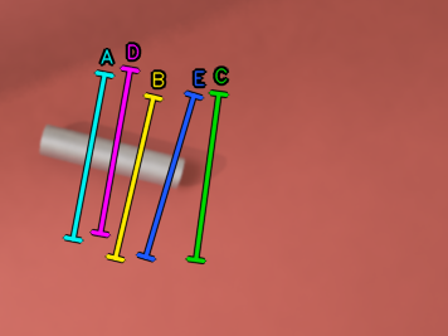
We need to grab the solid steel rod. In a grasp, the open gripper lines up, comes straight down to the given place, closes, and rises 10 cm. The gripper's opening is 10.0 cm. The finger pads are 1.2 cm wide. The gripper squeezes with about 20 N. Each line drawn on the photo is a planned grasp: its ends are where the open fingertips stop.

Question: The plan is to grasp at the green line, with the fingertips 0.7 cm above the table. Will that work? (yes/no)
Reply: no
